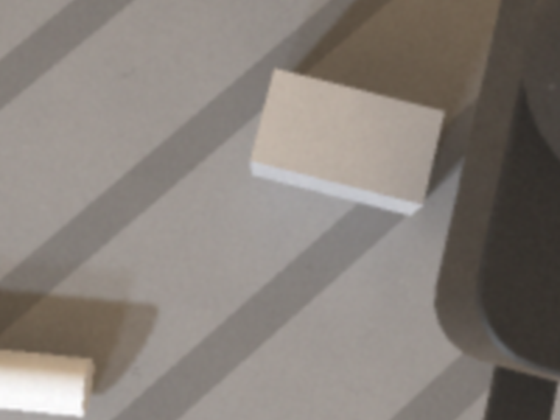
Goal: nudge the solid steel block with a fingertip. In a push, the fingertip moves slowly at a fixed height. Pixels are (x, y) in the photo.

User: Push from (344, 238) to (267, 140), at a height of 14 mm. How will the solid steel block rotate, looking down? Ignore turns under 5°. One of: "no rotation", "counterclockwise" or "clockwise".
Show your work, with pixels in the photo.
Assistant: In the photo, it goes mostly up.
The center of mass is at (344, 144).
The push's line passes left of the center of mass.
Pushing up, left of the center of mass, turns it clockwise.
Answer: clockwise
